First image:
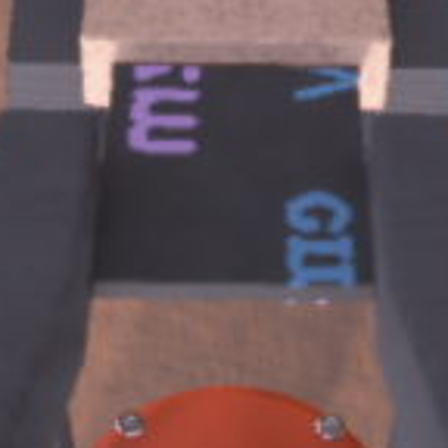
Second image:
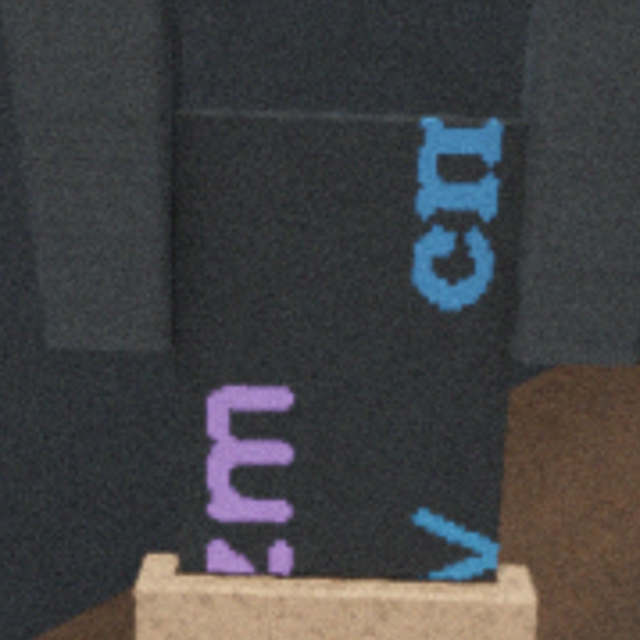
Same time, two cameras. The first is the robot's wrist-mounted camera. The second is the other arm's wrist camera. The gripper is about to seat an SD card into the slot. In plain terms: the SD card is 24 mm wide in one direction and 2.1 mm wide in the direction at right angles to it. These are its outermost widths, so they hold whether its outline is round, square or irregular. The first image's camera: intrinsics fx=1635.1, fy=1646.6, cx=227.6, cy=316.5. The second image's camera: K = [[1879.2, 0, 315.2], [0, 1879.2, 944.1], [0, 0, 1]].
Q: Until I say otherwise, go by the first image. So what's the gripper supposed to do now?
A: It's lined up and straight, so guide it straight in.
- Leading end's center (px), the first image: [235, 75]
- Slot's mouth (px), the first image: [235, 74]
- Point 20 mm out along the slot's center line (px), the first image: [233, 202]
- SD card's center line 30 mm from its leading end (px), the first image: [232, 277]
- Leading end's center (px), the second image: [336, 572]
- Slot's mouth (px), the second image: [336, 574]
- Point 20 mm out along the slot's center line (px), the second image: [345, 301]
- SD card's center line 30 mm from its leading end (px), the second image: [350, 146]
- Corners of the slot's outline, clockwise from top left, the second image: [176, 564], [496, 574], [499, 585], [173, 575]
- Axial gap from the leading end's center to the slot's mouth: 0.2 mm
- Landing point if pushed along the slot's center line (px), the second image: [336, 574]
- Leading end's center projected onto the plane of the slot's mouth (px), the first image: [235, 74]
